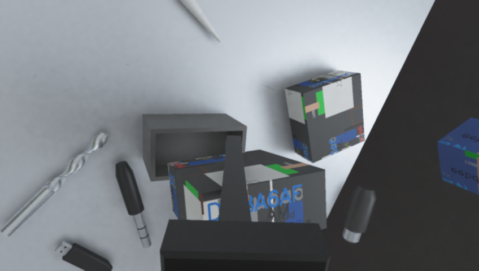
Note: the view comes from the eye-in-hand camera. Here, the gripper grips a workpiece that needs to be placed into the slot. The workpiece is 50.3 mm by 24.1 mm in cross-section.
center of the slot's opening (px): [200, 152]
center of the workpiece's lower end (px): [218, 178]
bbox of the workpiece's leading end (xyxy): [167, 149, 261, 210]
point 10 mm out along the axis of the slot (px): [205, 158]
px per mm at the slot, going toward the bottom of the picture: 1.6
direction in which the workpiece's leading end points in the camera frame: [-0.40, -0.11, 0.91]
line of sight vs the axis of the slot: 25 degrees
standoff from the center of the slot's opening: 23 mm
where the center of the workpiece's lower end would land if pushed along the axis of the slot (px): [204, 162]
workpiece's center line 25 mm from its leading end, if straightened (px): [236, 200]
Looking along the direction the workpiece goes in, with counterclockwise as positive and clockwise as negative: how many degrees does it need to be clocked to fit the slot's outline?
-4°
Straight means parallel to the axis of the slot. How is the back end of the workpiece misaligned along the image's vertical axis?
Tilted up
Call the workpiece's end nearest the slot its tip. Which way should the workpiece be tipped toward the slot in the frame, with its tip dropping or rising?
rising
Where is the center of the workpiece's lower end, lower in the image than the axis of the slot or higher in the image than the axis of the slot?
lower
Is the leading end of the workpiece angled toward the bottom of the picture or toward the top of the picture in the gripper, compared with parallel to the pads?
down
